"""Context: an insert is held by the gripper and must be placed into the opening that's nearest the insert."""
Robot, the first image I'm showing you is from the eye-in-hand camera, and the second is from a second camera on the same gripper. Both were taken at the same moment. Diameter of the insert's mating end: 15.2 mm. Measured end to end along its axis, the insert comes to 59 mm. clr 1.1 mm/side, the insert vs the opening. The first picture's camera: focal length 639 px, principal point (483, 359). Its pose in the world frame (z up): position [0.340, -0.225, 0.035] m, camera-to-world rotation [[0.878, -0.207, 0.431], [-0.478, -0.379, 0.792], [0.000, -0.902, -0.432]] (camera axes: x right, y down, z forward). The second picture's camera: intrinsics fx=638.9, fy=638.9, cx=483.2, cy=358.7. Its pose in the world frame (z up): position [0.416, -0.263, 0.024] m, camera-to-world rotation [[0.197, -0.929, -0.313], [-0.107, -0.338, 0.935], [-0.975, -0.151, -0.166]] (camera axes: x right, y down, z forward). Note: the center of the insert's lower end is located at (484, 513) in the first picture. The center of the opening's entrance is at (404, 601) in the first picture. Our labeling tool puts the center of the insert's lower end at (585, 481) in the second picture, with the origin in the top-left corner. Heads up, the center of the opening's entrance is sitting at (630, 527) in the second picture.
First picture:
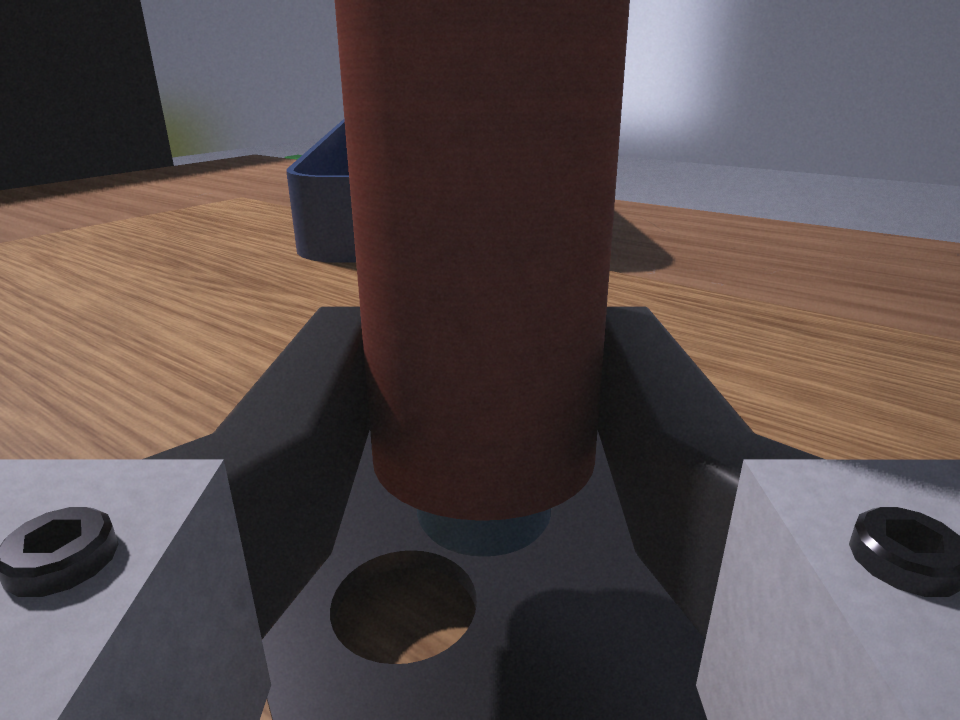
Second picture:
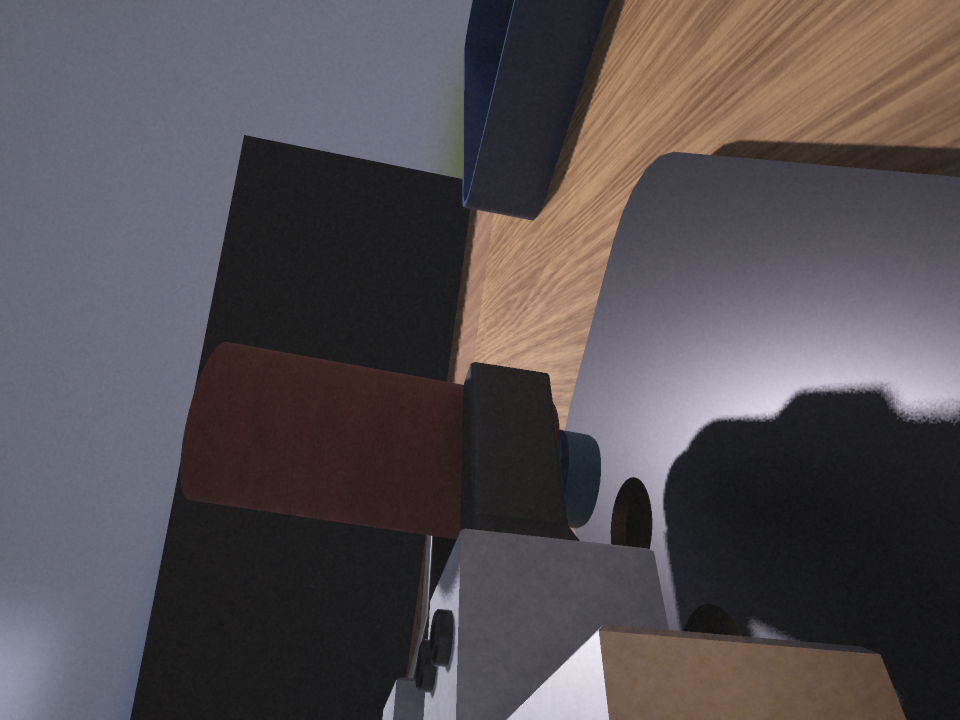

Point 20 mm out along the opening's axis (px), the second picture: (519, 514)
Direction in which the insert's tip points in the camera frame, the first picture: [0.00, 0.92, 0.39]
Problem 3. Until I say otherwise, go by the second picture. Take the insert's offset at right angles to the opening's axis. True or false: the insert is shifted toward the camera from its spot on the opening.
True
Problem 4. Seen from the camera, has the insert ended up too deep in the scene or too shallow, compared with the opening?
Too shallow
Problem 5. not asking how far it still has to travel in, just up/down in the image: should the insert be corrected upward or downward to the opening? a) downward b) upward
a
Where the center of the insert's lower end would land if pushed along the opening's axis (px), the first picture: (484, 589)
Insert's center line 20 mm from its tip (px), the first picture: (483, 351)
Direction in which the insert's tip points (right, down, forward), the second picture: [0.97, 0.18, 0.13]
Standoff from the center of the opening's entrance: 11.5 mm
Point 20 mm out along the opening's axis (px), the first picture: (393, 461)
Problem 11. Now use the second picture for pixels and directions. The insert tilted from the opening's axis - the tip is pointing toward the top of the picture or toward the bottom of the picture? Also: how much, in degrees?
2 deg down
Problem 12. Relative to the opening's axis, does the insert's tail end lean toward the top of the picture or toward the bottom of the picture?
Up
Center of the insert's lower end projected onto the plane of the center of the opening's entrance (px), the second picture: (650, 489)
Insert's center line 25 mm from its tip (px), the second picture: (434, 456)
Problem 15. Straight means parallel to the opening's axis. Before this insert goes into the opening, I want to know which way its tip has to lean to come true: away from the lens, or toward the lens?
Away from the lens
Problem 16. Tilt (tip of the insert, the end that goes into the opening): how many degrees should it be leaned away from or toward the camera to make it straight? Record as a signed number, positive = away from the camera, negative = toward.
2°
